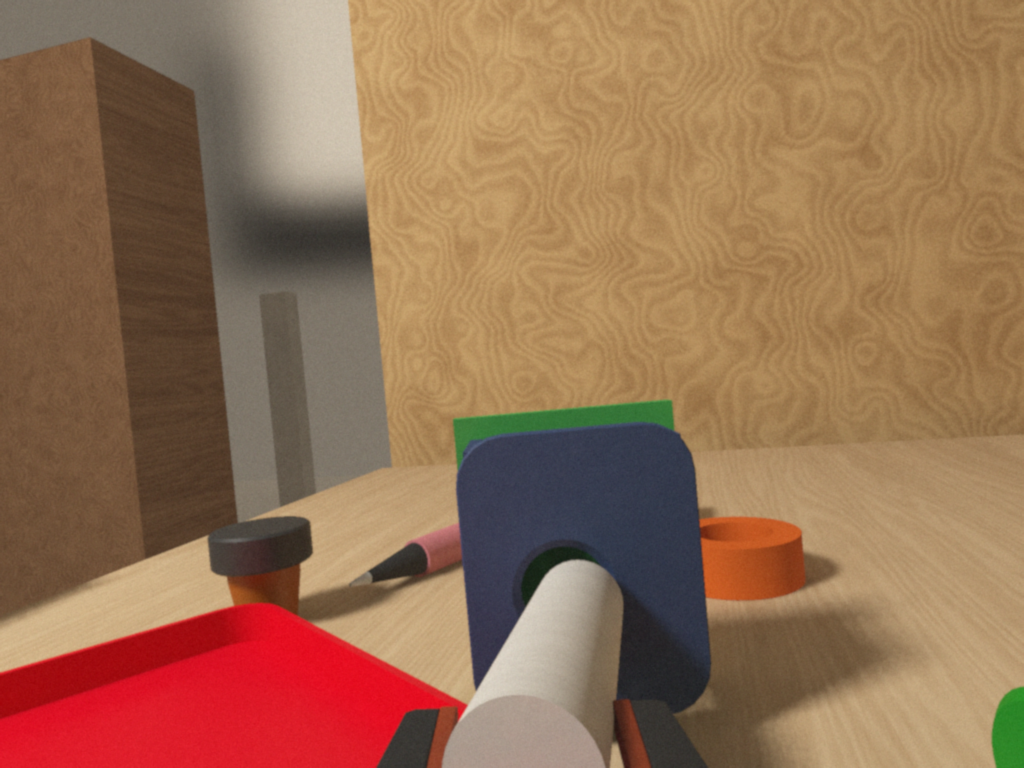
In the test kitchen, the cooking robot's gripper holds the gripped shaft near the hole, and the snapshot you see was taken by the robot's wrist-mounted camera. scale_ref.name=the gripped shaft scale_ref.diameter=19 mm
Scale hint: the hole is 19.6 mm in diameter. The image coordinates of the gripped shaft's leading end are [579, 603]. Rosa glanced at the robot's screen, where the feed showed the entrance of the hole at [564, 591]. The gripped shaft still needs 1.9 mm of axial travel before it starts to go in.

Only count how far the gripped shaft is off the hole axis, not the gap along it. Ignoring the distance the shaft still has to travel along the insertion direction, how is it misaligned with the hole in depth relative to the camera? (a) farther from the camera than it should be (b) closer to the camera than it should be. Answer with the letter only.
a
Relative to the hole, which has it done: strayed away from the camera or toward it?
away
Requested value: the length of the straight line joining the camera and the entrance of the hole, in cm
16.2 cm
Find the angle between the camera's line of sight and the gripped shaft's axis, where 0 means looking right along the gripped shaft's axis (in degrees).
15 deg
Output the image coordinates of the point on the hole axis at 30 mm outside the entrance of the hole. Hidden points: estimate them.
[575, 646]
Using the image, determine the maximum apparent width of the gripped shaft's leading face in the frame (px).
89 px
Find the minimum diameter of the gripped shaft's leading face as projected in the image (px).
84 px
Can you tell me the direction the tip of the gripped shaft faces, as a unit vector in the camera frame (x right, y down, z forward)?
[0.18, 0.05, 0.98]
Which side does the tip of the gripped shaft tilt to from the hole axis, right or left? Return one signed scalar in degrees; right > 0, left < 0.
8
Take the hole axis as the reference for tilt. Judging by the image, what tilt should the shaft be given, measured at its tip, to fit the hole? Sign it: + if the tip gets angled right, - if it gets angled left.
-8°
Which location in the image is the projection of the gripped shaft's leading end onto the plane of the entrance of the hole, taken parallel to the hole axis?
[578, 600]
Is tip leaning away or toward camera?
away
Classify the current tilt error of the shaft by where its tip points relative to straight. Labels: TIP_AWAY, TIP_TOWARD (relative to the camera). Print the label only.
TIP_AWAY
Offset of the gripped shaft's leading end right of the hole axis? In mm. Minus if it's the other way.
2.6
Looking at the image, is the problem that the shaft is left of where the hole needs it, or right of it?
It's right of it.
